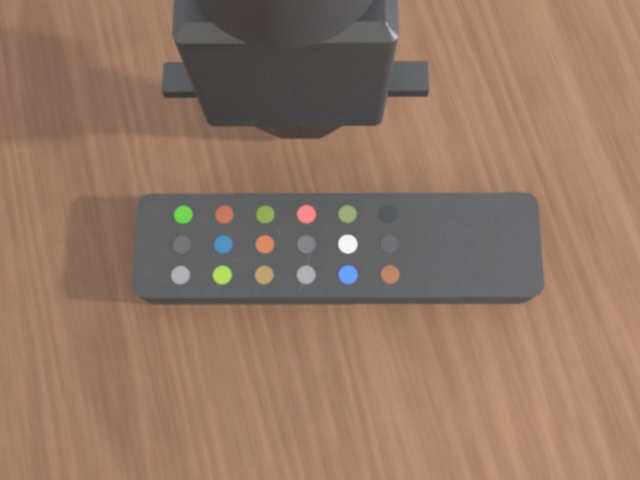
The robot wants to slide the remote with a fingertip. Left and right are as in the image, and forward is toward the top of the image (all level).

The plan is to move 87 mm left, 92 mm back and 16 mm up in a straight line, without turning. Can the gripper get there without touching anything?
No
